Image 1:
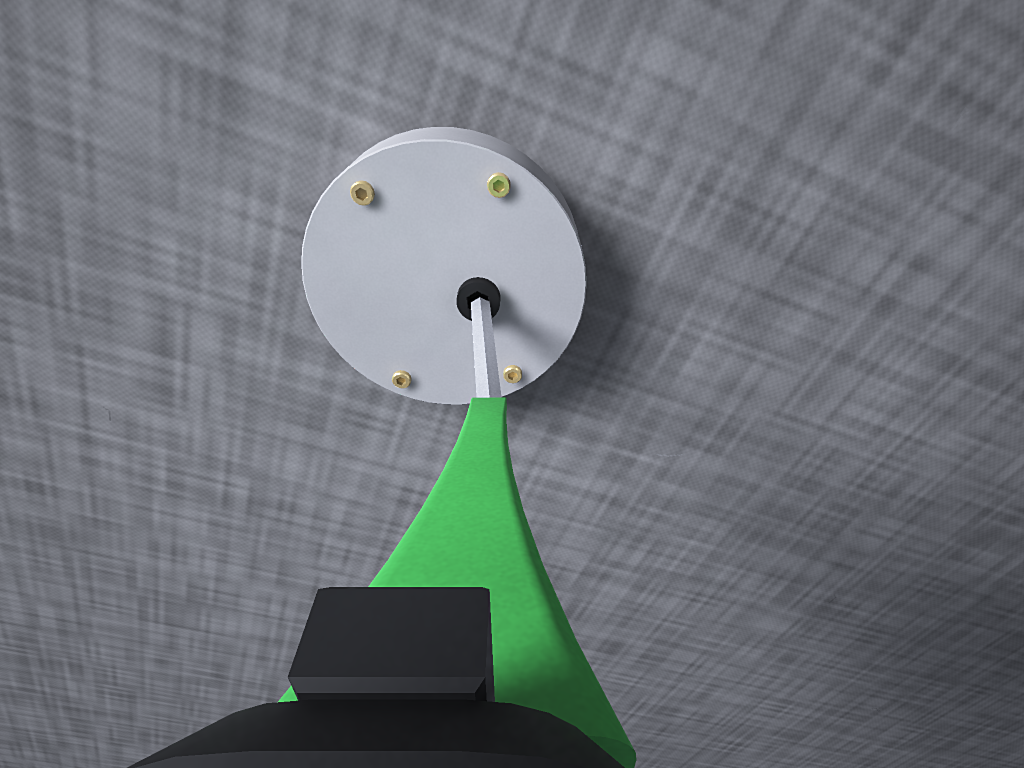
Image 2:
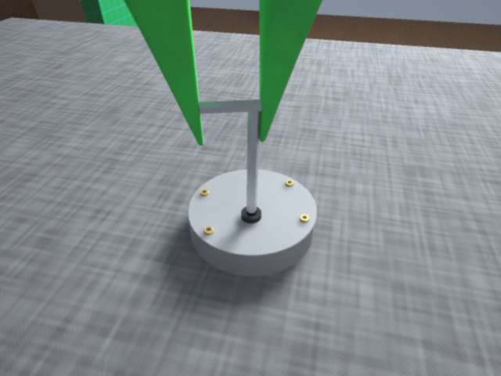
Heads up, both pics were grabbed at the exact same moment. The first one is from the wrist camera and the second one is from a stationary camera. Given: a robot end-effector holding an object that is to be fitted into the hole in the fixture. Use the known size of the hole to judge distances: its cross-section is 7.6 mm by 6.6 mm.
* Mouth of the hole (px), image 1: (478, 302)
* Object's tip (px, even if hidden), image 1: (480, 306)
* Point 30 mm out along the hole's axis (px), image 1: (471, 350)
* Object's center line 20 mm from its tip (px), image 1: (483, 336)
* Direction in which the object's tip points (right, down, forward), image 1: [-0.10, -0.56, 0.83]
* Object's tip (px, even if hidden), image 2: (251, 210)
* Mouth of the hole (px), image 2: (251, 212)
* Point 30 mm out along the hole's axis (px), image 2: (251, 177)
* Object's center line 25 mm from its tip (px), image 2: (252, 183)
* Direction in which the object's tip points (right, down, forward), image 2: [-0.03, 0.71, 0.71]
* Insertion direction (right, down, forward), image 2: [-0.01, 0.77, 0.64]
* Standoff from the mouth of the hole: 0.28 cm
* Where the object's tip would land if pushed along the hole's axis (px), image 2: (251, 213)
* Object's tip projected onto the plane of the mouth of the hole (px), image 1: (480, 302)

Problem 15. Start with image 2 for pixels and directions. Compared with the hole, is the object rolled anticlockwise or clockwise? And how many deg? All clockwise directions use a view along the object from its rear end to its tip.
3° clockwise

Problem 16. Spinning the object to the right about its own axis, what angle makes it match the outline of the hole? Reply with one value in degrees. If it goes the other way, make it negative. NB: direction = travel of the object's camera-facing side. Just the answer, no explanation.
3

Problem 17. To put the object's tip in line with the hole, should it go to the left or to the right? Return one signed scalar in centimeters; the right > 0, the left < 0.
-0.01

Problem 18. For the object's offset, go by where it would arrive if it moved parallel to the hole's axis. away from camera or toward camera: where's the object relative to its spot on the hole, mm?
toward camera, 0.8 mm

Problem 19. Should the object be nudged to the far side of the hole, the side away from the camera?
Yes

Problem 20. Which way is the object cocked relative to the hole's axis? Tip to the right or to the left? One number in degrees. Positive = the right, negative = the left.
-1

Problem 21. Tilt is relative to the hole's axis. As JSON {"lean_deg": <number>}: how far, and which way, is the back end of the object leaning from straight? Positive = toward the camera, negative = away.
{"lean_deg": 5}

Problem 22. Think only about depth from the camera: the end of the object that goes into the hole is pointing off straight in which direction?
Away from the camera

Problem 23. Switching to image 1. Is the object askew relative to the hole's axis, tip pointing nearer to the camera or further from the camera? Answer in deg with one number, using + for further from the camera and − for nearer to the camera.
1
